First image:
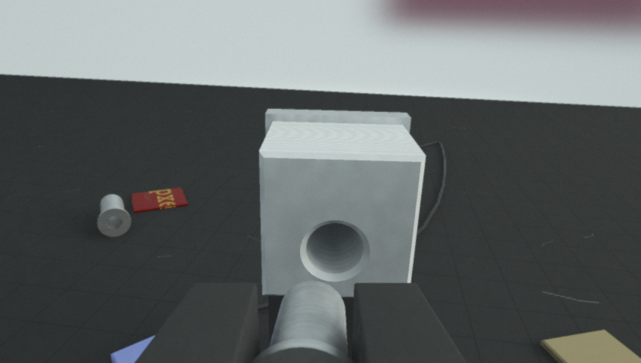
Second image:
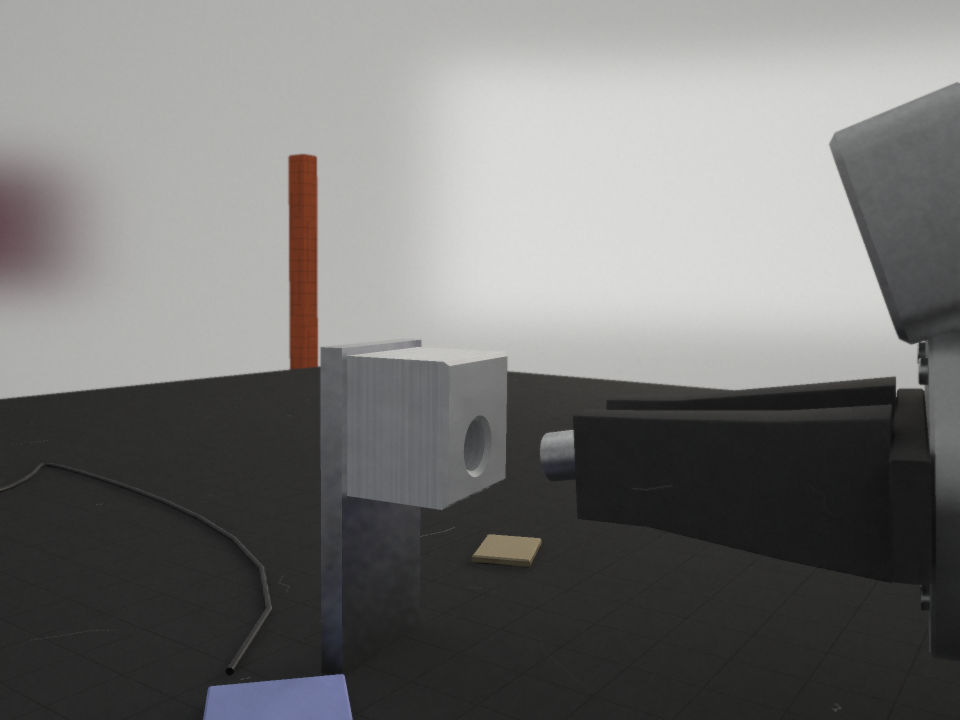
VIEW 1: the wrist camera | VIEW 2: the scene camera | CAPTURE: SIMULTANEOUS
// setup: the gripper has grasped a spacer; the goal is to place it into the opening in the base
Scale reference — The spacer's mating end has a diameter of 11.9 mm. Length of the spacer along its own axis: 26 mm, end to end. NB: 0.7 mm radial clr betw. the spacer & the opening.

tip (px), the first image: (312,311)
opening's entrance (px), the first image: (334,251)
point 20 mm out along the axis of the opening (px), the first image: (338,305)
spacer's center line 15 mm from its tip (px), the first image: (307,357)
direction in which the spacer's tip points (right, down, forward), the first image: [0.03, -0.15, 0.99]
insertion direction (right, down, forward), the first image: [0.00, -0.35, 0.94]
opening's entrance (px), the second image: (478,446)
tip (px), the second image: (551,457)
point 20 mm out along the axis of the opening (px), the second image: (549,453)
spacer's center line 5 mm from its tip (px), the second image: (569,455)
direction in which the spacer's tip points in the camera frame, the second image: [-0.86, 0.15, 0.48]
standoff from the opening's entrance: 22 mm
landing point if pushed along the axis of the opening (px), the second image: (469,448)
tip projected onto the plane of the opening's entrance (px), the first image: (314,250)
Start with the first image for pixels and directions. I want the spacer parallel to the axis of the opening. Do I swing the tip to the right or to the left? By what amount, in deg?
left, 1 deg
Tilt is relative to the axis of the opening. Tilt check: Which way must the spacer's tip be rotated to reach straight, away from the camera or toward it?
The tip must be rotated 12° toward the camera.
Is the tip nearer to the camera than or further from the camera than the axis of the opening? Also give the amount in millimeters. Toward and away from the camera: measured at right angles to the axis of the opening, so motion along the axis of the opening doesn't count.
0 mm
